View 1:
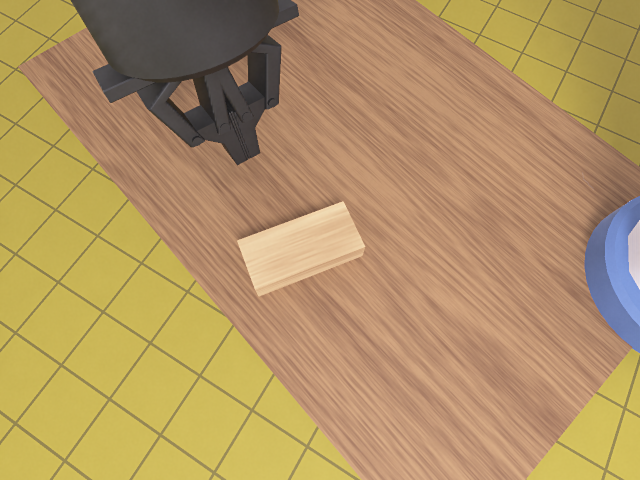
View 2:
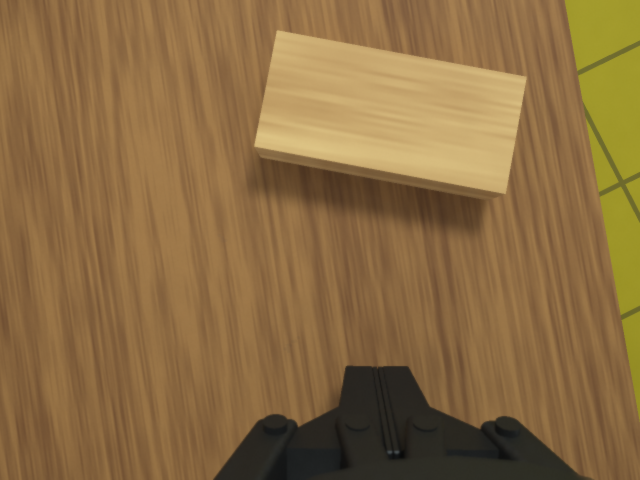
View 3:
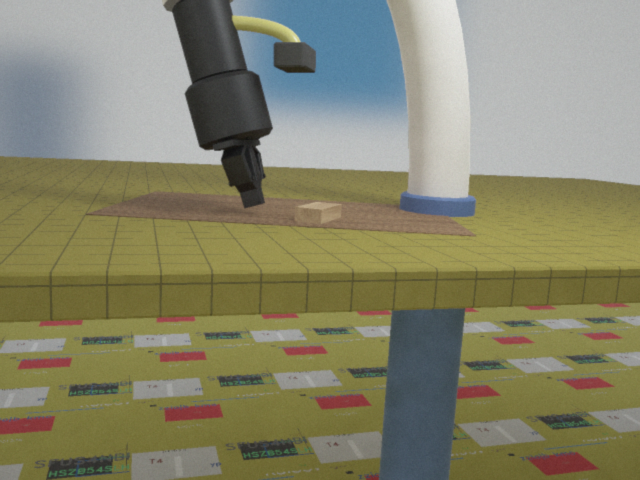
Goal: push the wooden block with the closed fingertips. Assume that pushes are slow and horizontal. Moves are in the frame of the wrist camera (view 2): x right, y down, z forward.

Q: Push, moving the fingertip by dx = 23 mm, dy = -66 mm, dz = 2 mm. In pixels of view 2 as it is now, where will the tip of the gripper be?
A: (470, 122)

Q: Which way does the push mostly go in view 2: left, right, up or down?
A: up

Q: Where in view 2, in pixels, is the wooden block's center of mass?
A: (387, 119)

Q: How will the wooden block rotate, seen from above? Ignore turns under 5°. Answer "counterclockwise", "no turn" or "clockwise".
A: counterclockwise
